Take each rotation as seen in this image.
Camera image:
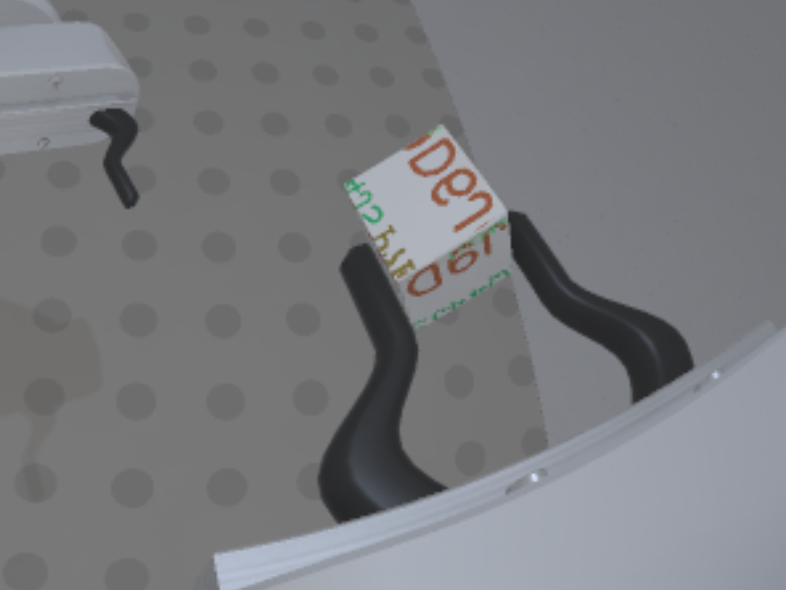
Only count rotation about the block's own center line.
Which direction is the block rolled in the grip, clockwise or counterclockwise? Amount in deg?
31° counterclockwise
